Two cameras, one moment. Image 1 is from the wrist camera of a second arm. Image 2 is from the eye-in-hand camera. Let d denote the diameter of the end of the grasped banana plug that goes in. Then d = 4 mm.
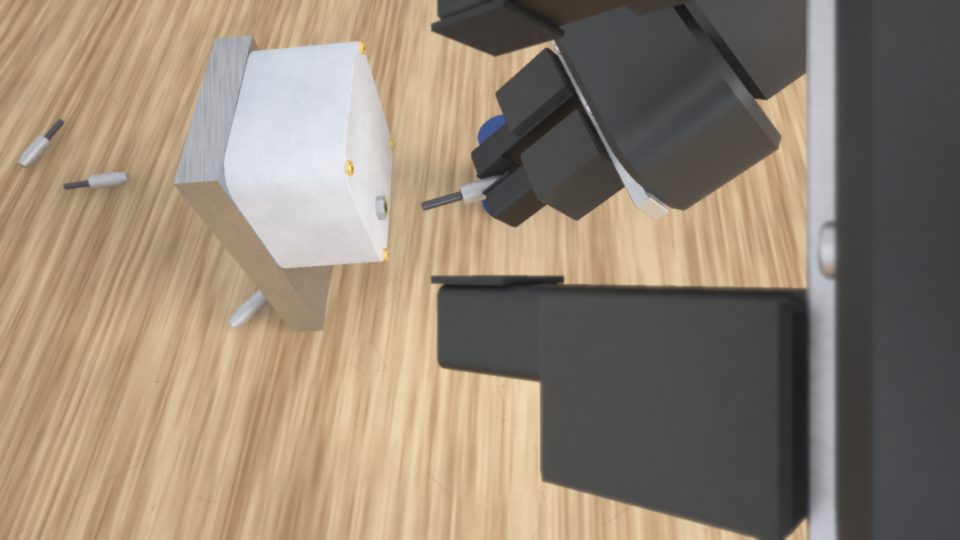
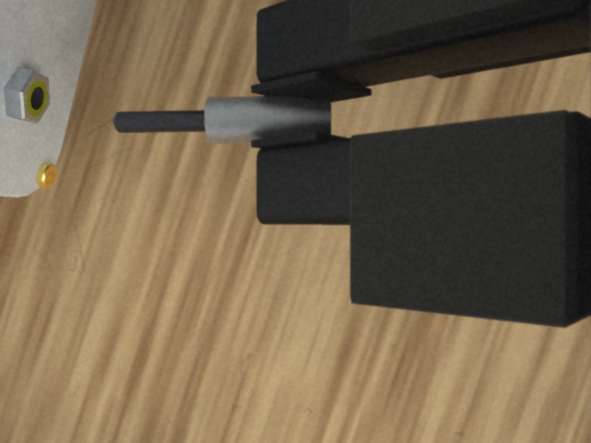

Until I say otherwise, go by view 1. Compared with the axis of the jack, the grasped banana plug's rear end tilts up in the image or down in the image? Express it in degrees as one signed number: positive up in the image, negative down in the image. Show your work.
Tip at (422, 206)
20 mm back along its center line: (466, 194)
If it were straight, that would be at (468, 203)
The difference has a component of 9.5 px up in the image
At about 2.33 px/mm, that's 9.5 / 2.33 = 4.1 mm
Its rear end leans asin(4.1 / 20) = 12° that way, so its tip points down in the image
=> 12
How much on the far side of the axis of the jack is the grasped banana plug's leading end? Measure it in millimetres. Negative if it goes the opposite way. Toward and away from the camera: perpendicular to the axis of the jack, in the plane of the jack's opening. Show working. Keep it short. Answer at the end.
View 1: tip at (422, 206), jack at (385, 207)
View 2: tip at (116, 122), jack at (37, 98)
Let g be the gap along the axis, d the offset away from view 1's camera, and s the offset downward in view 1
s ≈ 1.0 mm
In view 1 it looks 15.5 mm out along the axis: 0.98 g + 0.2 d = 15.5
In view 2 it looks 0.9 mm across the axis (down is positive): -0.54 d + 0.84 s = 0.9
Solving: g = 15.8 mm, d = -0.1 mm
=> -0.1
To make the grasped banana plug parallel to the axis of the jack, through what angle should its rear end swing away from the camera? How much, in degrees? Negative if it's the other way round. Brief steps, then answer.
If it were straight, the grasped banana plug would be seen about 81° from end-on
It's seen about 89° from end-on
Its rear end leans 89 - 81 = 8° away from the camera, so its tip points toward the camera
=> -8
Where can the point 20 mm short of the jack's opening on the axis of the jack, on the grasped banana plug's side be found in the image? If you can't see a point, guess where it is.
(431, 203)
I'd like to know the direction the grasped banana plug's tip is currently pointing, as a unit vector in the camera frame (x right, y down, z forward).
[-0.96, 0.28, -0.04]
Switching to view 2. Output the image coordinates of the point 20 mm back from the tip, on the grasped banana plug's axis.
(220, 120)
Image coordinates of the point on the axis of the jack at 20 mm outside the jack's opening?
(137, 122)
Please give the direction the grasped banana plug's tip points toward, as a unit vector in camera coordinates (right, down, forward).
[-1.00, 0.00, 0.09]
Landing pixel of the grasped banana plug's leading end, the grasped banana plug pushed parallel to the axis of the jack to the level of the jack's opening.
(37, 103)
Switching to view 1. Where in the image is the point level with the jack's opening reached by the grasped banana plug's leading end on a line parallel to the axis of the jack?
(385, 209)
